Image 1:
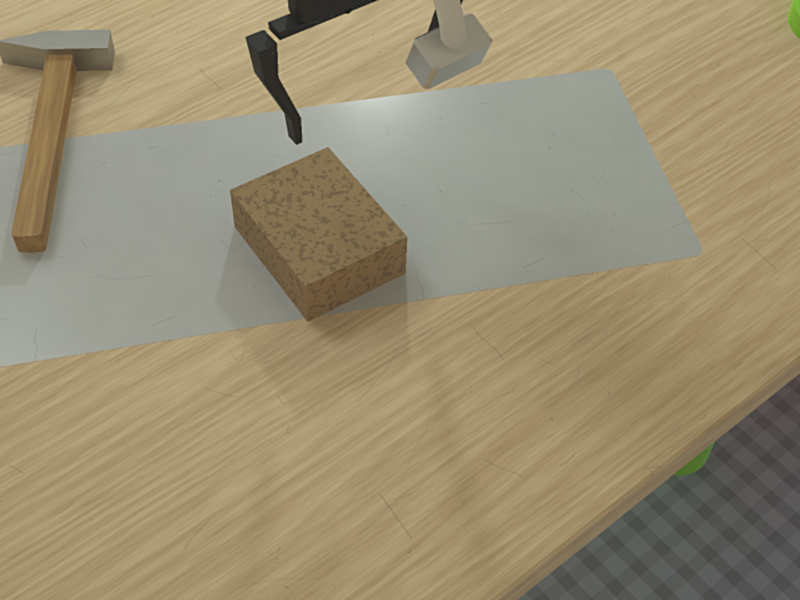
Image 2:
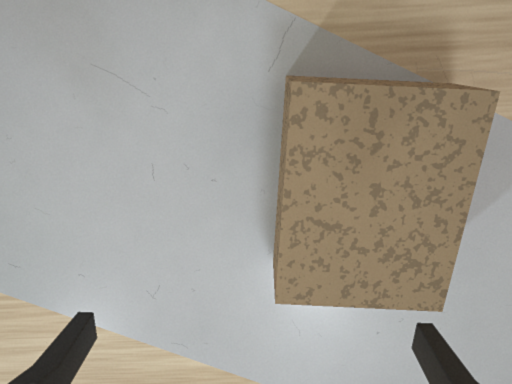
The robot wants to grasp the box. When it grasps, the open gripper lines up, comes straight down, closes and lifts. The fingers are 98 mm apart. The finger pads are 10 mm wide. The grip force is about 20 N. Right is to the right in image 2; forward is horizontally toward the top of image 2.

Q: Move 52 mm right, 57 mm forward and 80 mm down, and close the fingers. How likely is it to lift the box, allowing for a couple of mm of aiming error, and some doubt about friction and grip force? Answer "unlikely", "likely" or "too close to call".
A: likely

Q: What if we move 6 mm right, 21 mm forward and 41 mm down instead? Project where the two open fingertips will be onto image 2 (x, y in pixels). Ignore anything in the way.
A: [146, 209] and [396, 217]

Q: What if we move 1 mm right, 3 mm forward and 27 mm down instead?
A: [127, 268] and [390, 277]

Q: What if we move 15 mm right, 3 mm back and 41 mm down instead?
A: [173, 265] and [411, 273]
